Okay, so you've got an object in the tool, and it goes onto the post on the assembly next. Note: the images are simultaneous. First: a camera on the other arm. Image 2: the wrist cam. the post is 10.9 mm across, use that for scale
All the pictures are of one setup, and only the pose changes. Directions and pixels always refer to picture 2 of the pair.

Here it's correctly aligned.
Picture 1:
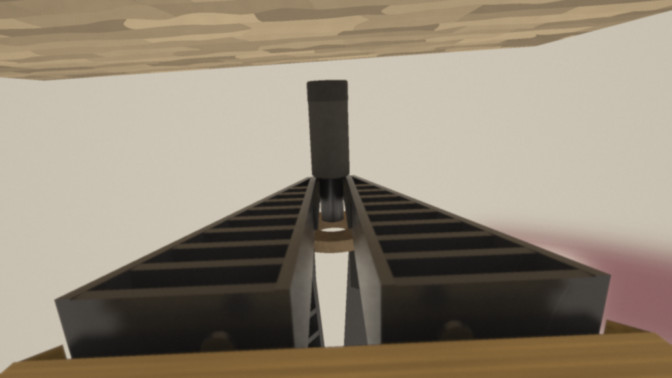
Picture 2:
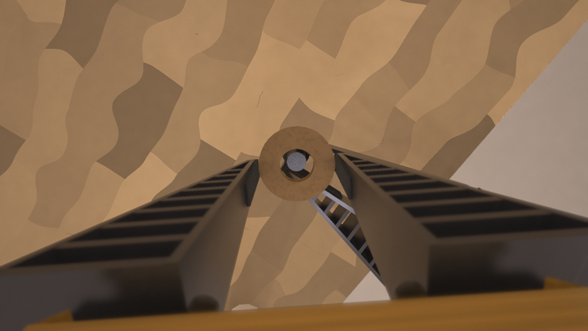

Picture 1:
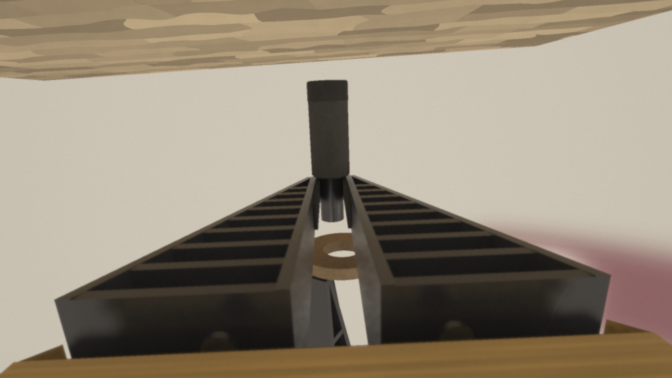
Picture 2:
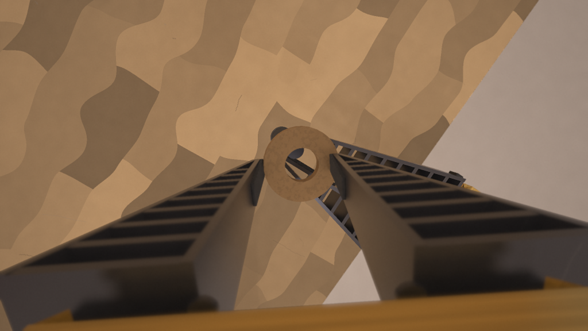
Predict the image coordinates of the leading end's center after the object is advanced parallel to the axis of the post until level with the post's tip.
(295, 158)

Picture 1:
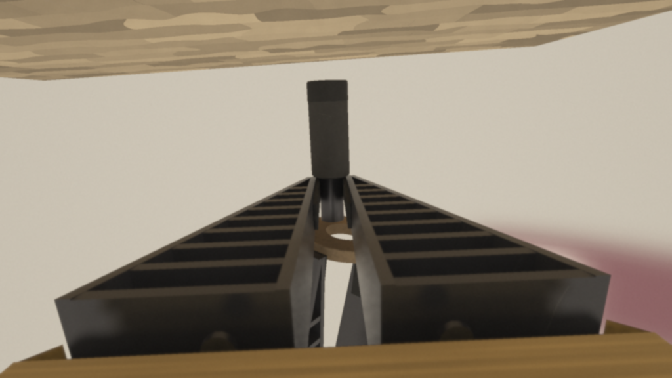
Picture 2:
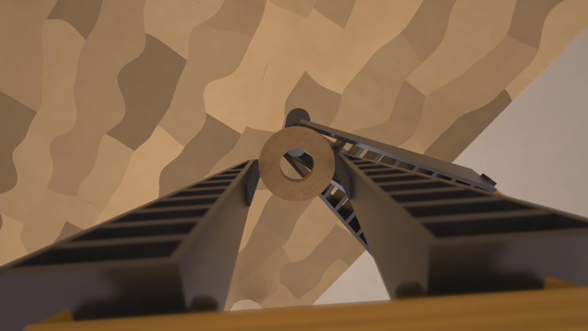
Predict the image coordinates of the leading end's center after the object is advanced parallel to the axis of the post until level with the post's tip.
(296, 159)

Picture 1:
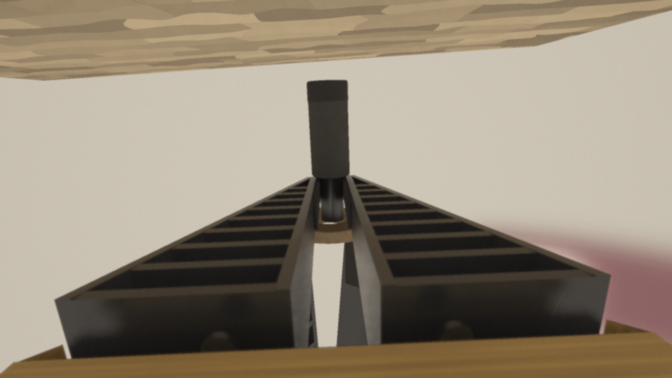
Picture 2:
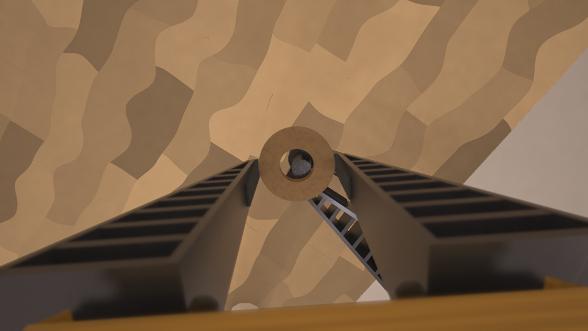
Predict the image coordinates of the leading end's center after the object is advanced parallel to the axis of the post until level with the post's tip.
(296, 162)

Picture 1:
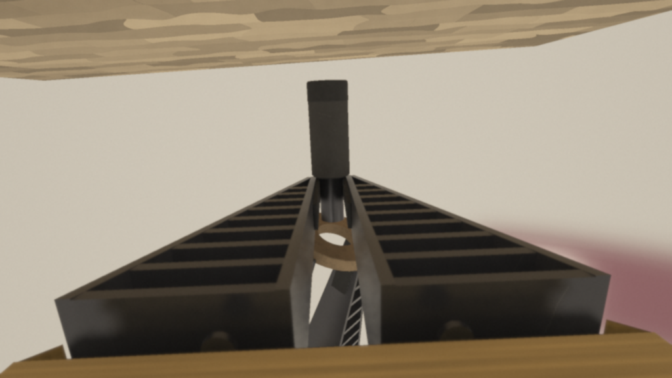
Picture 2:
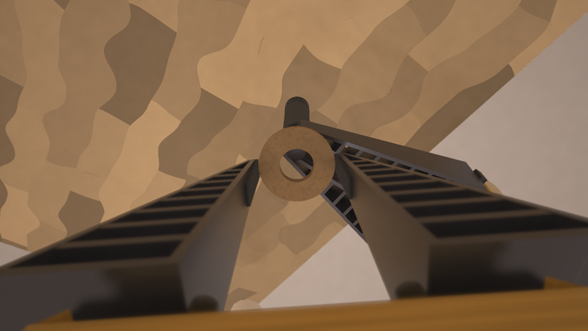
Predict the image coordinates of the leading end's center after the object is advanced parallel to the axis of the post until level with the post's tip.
(296, 155)
